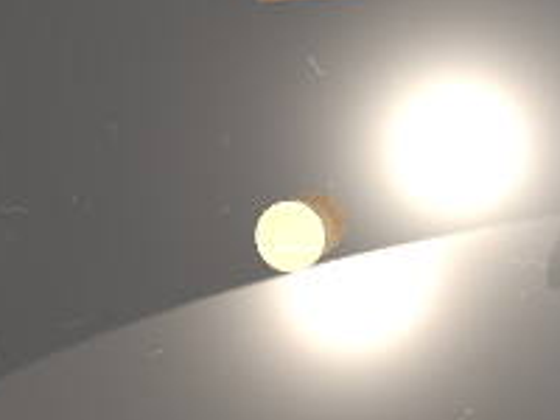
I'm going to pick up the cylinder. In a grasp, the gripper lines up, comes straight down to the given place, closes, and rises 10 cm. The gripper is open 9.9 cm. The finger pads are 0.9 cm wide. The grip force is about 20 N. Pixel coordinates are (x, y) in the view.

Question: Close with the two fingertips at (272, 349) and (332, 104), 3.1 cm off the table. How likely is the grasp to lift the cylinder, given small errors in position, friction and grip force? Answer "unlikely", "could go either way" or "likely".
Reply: likely
